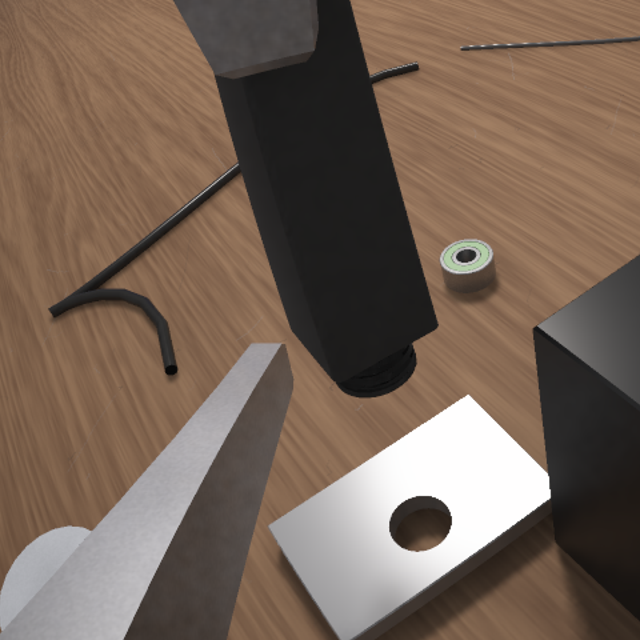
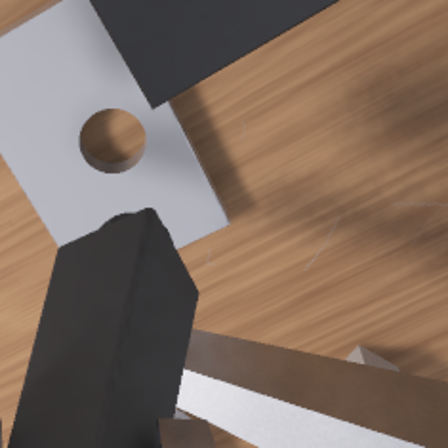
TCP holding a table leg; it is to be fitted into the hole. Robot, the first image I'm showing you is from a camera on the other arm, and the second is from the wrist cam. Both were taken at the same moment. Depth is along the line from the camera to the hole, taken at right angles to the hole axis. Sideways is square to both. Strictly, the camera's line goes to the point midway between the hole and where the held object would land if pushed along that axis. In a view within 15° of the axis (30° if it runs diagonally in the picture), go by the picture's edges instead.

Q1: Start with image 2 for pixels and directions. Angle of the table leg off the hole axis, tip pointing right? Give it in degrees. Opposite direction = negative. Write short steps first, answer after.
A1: Tip at (134, 248)
50 mm back along its center line: (100, 395)
If it were straight, that would be at (133, 396)
The difference has a component of 33.5 px left
At about 6.48 px/mm, that's 33.5 / 6.48 = 5.2 mm
Its rear end leans asin(5.2 / 50) = 6° that way, so its tip points right
So: 6
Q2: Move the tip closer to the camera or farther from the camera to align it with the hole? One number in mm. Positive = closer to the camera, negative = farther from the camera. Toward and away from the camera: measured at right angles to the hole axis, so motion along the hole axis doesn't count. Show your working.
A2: Image 2: tip at (134, 248), hole at (112, 141)
Image 1: tip at (375, 369), hole at (420, 522)
Let g be the gap along the axis, d the offset away from image 2's camera, and s the offset to the right in image 2
s ≈ 5.2 mm
In image 2 it looks 19.5 mm out along the axis: 0.36 g + 0.93 d - 0.03 s = 19.5
In image 1 it looks 28.7 mm out along the axis: 0.52 g + 0.22 d - 0.83 s = 28.7
Solving: g = 65.2 mm, d = -4.1 mm
So: -4.1
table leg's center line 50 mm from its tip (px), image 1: (299, 115)
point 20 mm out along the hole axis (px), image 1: (403, 482)
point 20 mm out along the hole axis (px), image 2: (111, 174)
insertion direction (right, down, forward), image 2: [0.05, -0.61, 0.79]
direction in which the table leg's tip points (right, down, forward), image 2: [0.16, -0.60, 0.78]
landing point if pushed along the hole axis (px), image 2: (134, 124)
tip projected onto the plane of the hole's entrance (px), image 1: (439, 537)
